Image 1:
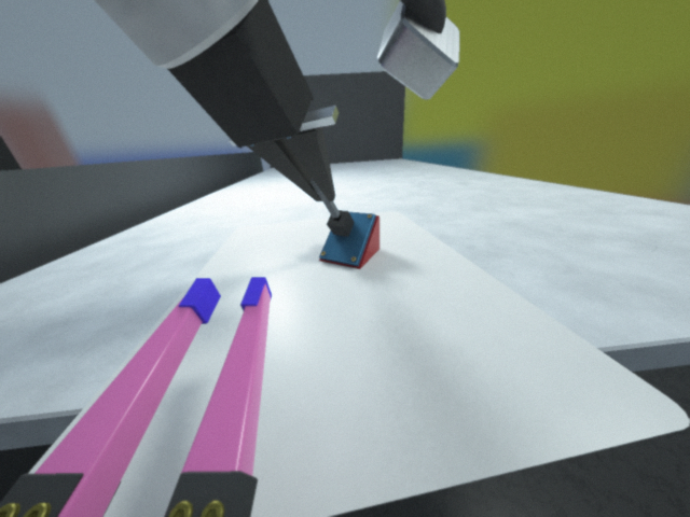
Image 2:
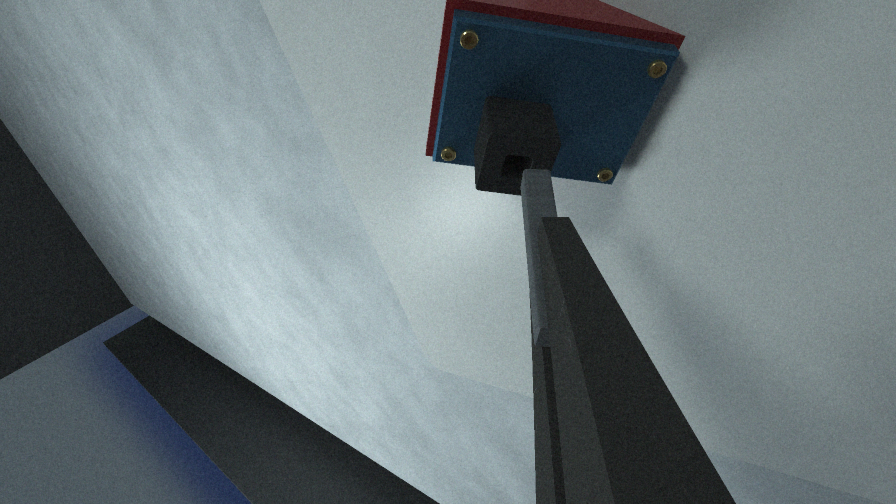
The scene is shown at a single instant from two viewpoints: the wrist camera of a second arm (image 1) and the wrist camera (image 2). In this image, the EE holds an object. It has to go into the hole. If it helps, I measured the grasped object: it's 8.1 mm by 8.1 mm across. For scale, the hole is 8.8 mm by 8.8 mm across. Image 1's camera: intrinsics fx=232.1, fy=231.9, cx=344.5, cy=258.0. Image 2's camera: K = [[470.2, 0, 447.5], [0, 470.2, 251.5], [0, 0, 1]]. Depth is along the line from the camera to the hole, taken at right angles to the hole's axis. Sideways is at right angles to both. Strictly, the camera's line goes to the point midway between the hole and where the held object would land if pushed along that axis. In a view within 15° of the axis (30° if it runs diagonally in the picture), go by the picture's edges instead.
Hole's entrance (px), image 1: (337, 217)
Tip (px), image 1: (336, 214)
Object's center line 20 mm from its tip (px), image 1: (329, 203)
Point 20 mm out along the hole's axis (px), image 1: (330, 207)
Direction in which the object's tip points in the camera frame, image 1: [0.33, 0.47, 0.82]
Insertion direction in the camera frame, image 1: [0.35, 0.44, 0.83]
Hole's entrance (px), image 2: (516, 167)
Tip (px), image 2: (535, 179)
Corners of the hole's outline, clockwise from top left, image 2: (506, 154), (533, 158), (526, 179), (500, 176)
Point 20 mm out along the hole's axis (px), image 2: (522, 209)
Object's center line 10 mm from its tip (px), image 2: (537, 201)
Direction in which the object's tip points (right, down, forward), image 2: [0.05, -0.73, 0.68]
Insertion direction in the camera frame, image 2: [0.02, -0.73, 0.68]
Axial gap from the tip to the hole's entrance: 11 mm
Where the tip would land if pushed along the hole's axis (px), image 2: (531, 156)
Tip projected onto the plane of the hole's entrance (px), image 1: (339, 220)

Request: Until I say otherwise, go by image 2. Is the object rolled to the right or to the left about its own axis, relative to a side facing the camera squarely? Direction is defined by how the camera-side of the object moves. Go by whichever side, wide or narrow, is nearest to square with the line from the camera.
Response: Right

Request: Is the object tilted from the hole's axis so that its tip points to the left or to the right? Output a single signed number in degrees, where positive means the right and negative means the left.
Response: +1.8

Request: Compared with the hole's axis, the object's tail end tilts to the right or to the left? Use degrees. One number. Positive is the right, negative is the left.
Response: -1.8

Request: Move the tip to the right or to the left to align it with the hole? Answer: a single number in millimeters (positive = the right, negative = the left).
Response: -5

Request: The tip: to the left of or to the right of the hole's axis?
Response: Right

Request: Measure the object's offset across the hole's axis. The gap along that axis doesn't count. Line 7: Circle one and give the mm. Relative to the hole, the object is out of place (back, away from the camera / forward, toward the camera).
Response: Forward, toward the camera, 3 mm

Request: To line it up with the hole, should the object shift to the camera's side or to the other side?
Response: the other side

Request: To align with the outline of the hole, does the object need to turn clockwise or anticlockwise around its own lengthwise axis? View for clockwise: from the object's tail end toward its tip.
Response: Clockwise

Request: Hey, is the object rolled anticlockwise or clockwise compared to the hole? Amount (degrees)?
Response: 7.6° anticlockwise
